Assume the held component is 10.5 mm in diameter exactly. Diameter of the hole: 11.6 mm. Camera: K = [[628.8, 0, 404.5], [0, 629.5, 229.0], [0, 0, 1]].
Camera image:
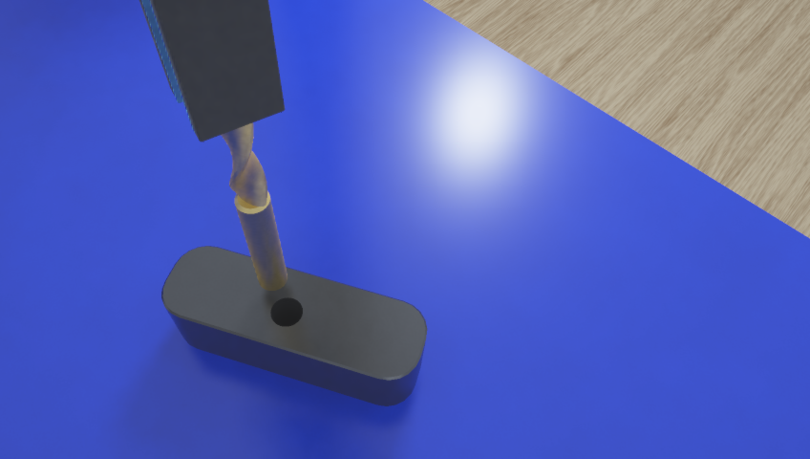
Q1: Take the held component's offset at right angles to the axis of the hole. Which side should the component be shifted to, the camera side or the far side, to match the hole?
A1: The camera side, 11 mm.

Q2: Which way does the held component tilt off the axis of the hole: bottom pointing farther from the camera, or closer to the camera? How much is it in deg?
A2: 0 degrees

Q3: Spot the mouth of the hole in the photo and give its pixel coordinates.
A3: [286, 312]

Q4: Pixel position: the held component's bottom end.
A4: [273, 279]

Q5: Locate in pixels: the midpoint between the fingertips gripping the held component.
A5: [228, 101]

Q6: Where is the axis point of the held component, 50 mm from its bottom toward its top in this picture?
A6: [251, 197]

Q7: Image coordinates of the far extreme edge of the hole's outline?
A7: [283, 298]

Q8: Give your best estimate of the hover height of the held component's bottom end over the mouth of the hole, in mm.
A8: 6 mm

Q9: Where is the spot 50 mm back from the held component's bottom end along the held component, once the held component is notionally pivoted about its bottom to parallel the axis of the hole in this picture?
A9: [252, 198]

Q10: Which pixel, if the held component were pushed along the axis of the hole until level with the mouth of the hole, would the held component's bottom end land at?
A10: [275, 286]

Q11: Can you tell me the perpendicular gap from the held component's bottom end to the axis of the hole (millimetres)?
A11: 11 mm
